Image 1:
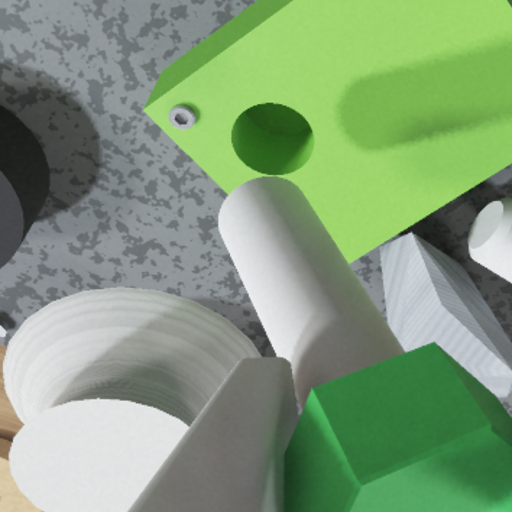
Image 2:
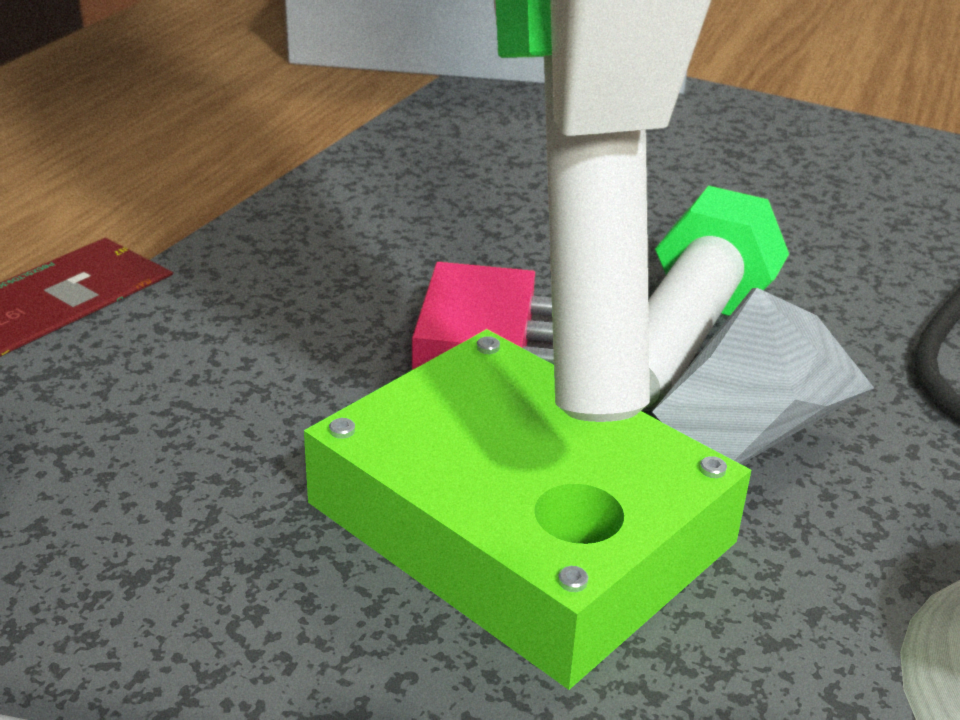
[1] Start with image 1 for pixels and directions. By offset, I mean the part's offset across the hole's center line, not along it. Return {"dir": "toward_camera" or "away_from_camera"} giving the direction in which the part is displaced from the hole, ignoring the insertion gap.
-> {"dir": "away_from_camera"}

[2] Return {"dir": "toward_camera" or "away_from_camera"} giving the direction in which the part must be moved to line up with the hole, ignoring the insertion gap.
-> {"dir": "toward_camera"}

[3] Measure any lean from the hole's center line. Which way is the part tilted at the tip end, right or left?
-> Left

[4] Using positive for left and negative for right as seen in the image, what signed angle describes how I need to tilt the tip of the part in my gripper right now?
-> -20.8°

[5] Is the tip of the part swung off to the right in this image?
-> No.
